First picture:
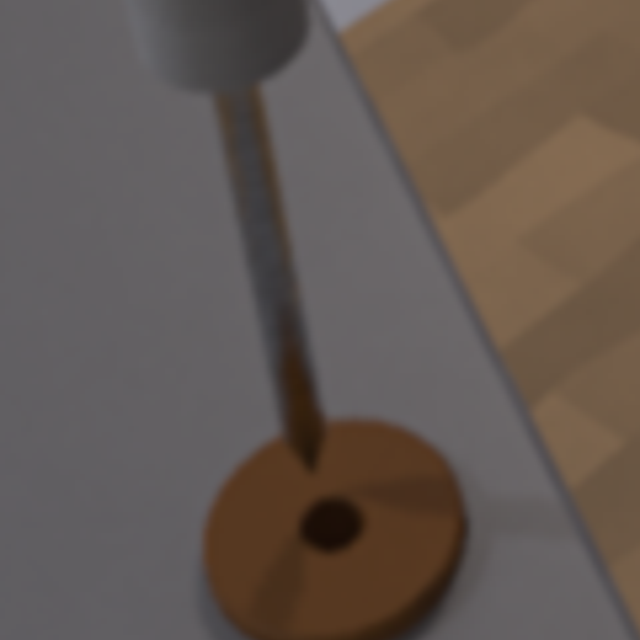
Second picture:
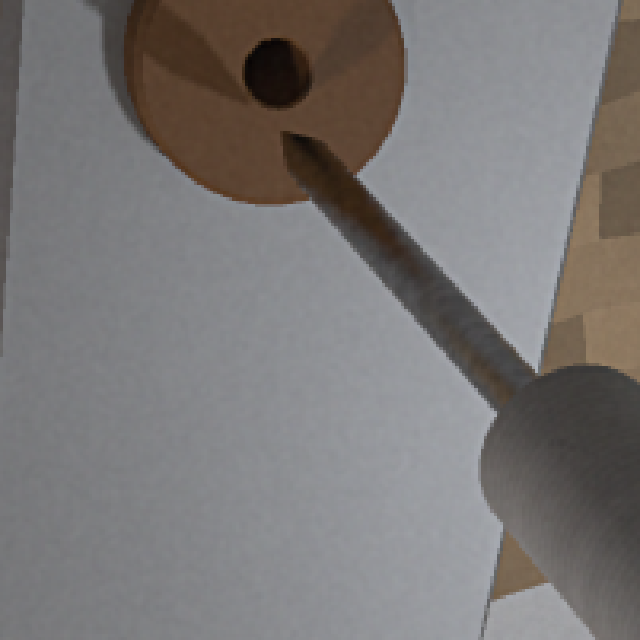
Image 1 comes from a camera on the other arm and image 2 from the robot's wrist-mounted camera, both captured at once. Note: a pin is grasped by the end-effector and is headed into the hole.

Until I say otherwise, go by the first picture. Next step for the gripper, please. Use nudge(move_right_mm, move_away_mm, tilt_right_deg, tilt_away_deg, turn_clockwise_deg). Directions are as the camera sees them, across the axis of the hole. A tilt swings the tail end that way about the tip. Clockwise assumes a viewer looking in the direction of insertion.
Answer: nudge(0.4, -2.7, -2, -1, 0)

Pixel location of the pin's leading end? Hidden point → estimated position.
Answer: [312, 472]

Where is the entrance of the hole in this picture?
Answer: [333, 523]

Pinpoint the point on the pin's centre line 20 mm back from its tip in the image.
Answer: [268, 249]

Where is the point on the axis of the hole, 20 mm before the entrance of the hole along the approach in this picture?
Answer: [278, 313]

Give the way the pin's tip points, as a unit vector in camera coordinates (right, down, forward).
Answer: [0.01, 0.76, 0.65]

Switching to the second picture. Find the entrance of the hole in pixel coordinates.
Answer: [278, 73]

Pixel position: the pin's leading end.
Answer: [284, 133]

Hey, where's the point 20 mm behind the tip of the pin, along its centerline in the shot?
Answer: [423, 289]

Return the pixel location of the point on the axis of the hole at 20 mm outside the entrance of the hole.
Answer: [432, 218]

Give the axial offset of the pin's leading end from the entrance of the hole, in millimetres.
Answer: 1.7

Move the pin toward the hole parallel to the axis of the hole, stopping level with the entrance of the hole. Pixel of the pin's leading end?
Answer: [272, 122]

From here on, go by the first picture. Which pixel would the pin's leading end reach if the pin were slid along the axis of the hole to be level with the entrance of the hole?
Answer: [316, 488]

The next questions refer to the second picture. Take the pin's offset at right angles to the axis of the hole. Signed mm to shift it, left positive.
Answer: -1.0 mm

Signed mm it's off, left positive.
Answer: 1.0 mm
